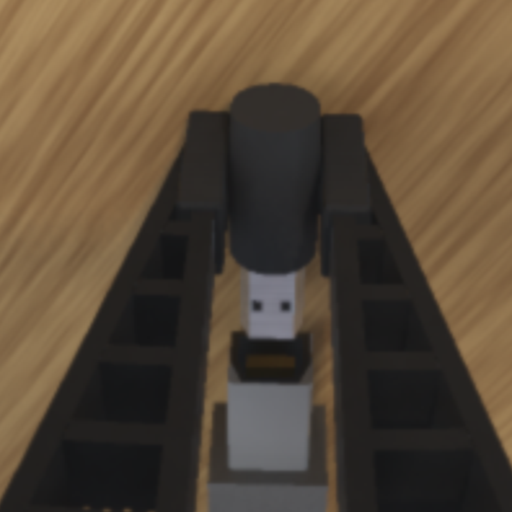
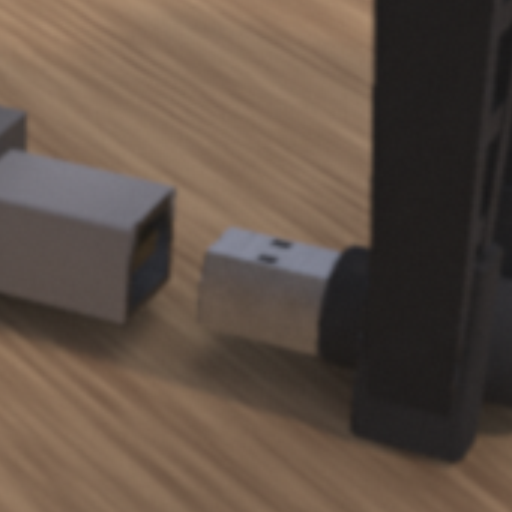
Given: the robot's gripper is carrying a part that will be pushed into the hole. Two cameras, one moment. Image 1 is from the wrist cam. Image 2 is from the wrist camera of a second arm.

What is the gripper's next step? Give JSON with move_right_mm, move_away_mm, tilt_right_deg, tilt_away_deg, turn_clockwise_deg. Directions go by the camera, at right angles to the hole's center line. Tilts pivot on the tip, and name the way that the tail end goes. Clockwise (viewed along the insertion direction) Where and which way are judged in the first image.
{"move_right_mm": 0.0, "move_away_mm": -0.2, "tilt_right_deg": 0, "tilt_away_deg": 0, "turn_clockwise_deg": 0}
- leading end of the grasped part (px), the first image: (271, 320)
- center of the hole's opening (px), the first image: (270, 357)
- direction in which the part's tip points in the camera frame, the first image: [-0.01, 0.90, 0.43]
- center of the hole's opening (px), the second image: (150, 255)
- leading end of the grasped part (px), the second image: (214, 272)
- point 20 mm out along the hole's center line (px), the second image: (351, 304)
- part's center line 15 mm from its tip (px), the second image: (367, 309)
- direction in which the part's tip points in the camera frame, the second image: [-0.88, -0.23, 0.43]
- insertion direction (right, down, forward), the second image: [-0.88, -0.23, 0.43]
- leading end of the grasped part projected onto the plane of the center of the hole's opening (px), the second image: (150, 257)
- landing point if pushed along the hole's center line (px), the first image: (270, 356)

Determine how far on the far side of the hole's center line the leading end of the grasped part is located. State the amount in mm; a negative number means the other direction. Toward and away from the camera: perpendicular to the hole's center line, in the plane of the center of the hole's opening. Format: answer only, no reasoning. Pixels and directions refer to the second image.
0.1
